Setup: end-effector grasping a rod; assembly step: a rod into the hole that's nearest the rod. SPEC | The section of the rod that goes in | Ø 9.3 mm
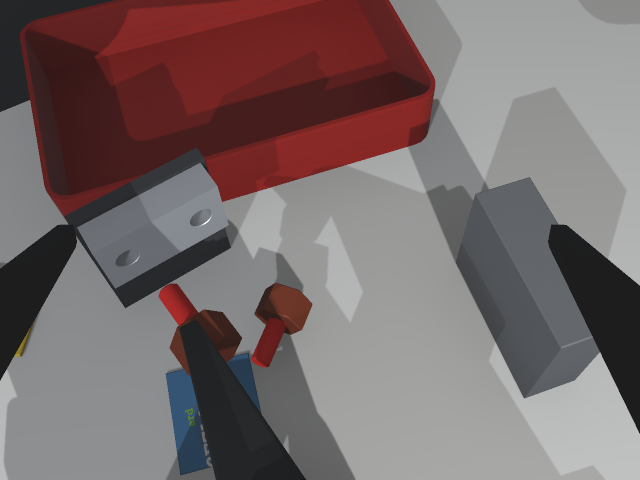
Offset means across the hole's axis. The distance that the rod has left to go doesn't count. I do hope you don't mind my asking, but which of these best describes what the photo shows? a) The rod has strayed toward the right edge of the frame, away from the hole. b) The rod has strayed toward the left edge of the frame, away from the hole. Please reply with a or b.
a

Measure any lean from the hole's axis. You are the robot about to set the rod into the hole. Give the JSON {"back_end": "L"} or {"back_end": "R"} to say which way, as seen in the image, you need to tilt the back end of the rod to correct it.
{"back_end": "L"}

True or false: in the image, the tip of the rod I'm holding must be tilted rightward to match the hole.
True

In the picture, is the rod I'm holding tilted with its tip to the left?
Yes
